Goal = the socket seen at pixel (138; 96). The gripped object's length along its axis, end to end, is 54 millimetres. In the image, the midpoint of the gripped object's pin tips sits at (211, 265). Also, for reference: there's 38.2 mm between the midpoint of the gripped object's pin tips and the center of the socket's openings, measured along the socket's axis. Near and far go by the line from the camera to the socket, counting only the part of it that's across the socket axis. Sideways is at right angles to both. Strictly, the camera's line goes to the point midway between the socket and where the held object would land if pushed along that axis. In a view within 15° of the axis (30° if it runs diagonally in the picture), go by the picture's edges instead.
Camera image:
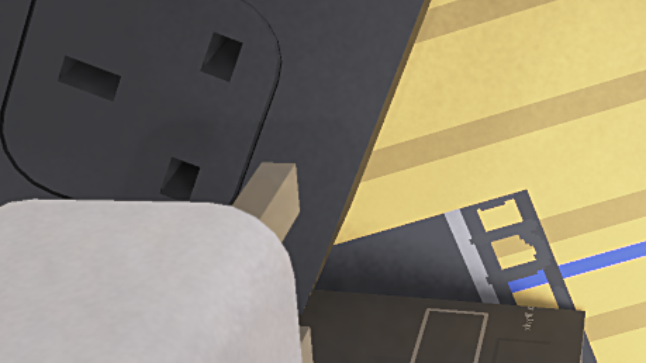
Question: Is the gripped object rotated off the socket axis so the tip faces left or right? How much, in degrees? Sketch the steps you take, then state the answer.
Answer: Tip at (211, 265)
10 mm back along its center line: (181, 312)
If it were straight, that would be at (182, 314)
The difference has a component of 2.8 px left
At about 8.87 px/mm, that's 2.8 / 8.87 = 0.3 mm
Its back end leans asin(0.3 / 10) = 2° that way, so its tip points right
So: Right, 2 degrees

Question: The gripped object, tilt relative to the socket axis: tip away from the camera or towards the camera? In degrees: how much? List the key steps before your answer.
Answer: If it were straight, the gripped object would be seen about 37° from end-on
It's seen about 36° from end-on
Its back end leans 37 - 36 = 1° towards the camera, so its tip points away from the camera
So: Away, 1 degree

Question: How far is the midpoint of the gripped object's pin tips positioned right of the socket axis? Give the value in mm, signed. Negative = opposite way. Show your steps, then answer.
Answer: Tip at (211, 265), socket at (138, 96)
Gap along the axis ≈ 38.2 mm
Pushed straight in, it lands at (296, 123)
Its miss has a component of 143.1 px right
Scale that way ≈ 6.9 px/mm
Offset = 143.1 / 6.9 = 20.7 mm
So: 20.7

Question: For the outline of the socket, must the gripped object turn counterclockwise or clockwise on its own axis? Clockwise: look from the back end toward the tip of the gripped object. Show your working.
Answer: Across its tip, its midline runs from (117, 263) to (306, 267)
Matched to the socket, that would run from (120, 231) to (301, 299)
So it's rolled about 23° counterclockwise
So: Clockwise
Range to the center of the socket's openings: 21.0 cm
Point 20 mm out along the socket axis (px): (81, 161)
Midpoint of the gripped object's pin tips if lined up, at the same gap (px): (17, 234)
